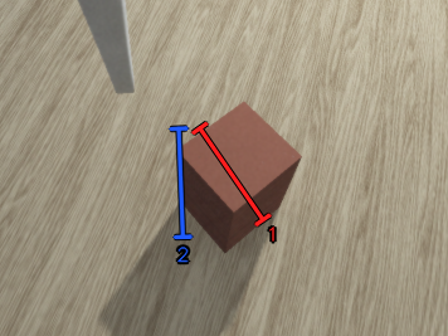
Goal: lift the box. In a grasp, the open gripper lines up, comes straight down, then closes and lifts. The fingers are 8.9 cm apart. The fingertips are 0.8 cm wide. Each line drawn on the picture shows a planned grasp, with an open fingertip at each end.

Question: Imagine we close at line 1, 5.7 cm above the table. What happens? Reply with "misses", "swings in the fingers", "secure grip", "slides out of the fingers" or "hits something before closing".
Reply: secure grip
